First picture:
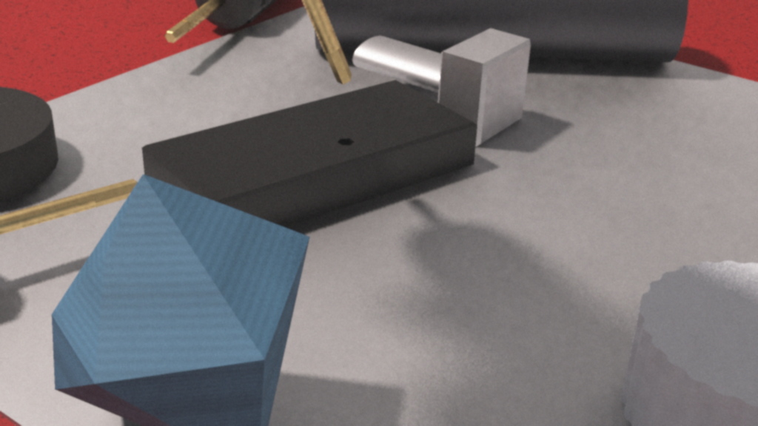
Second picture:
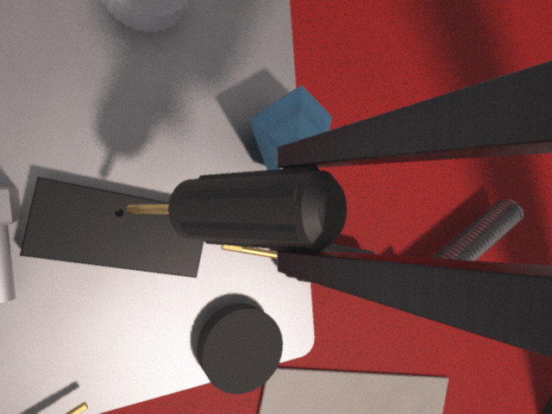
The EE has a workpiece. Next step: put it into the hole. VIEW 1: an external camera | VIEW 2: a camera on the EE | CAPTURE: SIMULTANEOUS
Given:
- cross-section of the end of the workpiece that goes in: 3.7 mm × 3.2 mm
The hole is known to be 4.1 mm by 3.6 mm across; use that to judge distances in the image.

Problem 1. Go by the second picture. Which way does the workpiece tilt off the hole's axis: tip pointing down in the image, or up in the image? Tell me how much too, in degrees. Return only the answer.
down, 1 degree
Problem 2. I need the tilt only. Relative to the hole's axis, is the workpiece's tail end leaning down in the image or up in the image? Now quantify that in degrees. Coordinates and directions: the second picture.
up, 1 degree
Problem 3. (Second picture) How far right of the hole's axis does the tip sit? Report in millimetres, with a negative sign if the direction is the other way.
3
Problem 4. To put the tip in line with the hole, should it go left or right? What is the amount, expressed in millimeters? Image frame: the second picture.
left, 3 mm
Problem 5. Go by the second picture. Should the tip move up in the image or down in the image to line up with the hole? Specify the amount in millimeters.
down, 2 mm
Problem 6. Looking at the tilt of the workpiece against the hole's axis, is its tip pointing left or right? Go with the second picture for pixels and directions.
left
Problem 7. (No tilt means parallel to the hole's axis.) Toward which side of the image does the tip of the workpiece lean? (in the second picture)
Left
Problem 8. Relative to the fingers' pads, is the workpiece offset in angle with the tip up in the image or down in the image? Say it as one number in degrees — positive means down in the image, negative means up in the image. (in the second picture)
0
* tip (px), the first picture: [344, 79]
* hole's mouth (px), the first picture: [345, 141]
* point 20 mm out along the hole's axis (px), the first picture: [347, 62]
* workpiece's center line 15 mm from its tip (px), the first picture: [324, 30]
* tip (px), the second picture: [129, 209]
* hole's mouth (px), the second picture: [119, 212]
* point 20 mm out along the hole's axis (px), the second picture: [122, 214]
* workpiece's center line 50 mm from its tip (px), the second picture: [214, 209]
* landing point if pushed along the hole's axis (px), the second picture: [126, 208]
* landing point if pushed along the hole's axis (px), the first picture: [343, 148]
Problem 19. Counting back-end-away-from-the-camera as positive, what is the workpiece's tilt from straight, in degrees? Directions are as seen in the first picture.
-22 degrees
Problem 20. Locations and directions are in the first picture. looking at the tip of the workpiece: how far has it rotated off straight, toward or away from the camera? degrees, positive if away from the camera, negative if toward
+22°
